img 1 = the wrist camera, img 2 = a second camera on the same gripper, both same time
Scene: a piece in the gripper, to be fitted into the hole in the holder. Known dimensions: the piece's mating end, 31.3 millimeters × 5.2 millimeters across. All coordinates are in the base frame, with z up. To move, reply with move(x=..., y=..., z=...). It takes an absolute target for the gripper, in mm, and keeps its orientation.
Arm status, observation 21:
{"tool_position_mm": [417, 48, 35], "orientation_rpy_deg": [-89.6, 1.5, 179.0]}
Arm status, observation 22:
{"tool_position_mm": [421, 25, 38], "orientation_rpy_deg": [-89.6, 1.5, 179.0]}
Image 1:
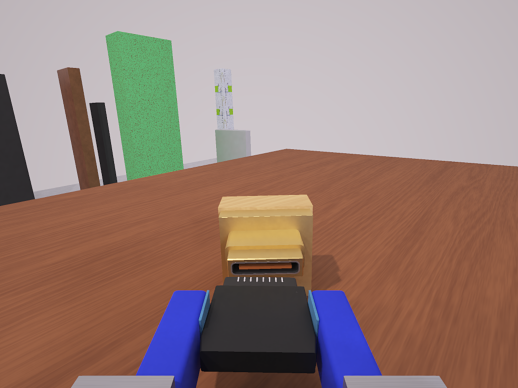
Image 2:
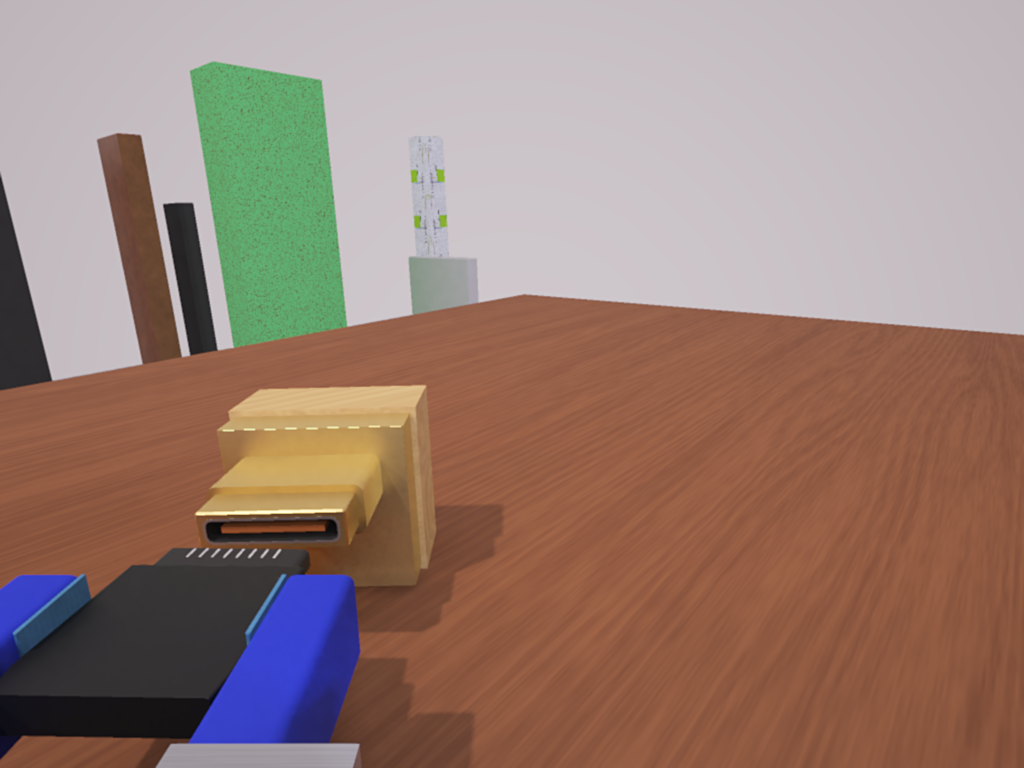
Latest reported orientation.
[-89.6, 1.5, 179.0]
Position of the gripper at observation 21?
[417, 48, 35]
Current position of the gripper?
[421, 25, 38]
